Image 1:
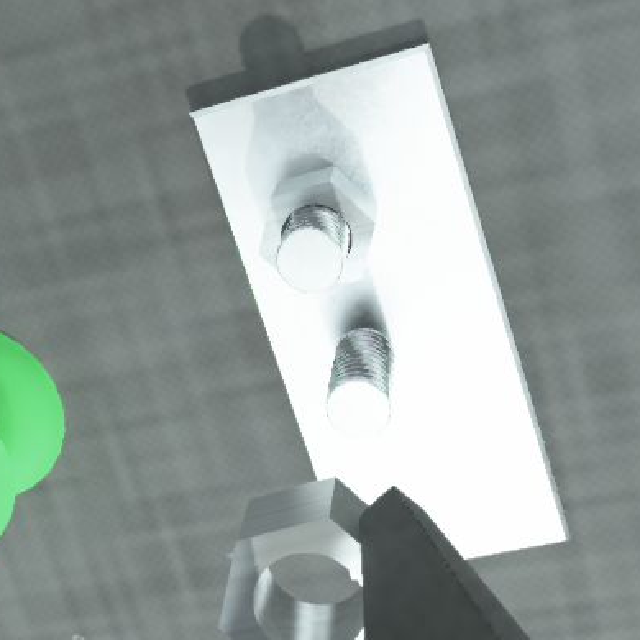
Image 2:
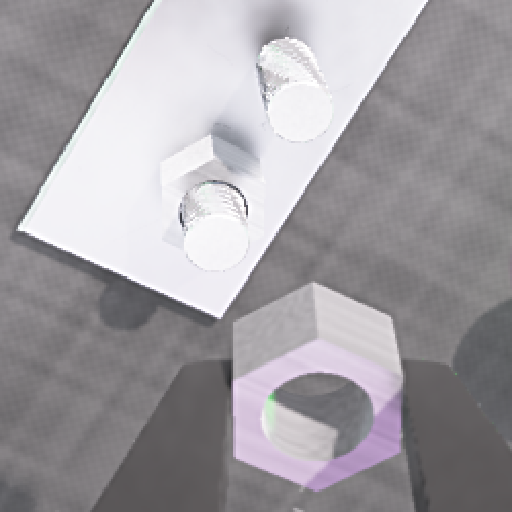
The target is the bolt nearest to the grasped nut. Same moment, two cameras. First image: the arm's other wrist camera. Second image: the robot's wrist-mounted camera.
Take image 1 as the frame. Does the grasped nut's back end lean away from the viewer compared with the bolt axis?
no
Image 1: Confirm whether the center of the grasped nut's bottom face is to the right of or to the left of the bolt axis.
left
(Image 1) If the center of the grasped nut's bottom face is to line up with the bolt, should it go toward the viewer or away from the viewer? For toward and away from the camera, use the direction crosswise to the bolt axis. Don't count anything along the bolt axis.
away
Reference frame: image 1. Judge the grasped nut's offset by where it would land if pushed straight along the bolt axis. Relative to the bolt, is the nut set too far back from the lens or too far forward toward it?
Too far forward toward the lens, 8 mm.
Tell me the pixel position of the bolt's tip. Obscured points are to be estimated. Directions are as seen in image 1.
(358, 410)
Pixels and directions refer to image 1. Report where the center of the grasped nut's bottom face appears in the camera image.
(317, 556)
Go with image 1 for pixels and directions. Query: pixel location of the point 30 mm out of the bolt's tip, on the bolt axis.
(342, 538)
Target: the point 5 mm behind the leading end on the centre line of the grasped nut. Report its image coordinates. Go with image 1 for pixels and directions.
(313, 584)
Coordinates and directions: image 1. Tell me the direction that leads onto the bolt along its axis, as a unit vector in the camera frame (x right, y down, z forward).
[0.13, -0.26, 0.96]
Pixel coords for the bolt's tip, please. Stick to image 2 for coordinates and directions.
(301, 113)
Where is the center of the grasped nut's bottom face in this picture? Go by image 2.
(312, 354)
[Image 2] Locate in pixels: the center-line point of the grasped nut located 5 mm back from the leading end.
(315, 390)
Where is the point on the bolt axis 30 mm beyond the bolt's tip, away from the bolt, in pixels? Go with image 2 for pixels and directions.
(337, 223)
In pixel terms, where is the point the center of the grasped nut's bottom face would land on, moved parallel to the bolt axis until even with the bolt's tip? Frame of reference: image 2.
(266, 155)
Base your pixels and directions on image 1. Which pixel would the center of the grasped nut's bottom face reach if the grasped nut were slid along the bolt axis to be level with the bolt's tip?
(348, 359)
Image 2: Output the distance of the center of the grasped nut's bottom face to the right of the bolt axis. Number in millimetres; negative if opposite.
-6
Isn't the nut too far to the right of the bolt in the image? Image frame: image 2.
No
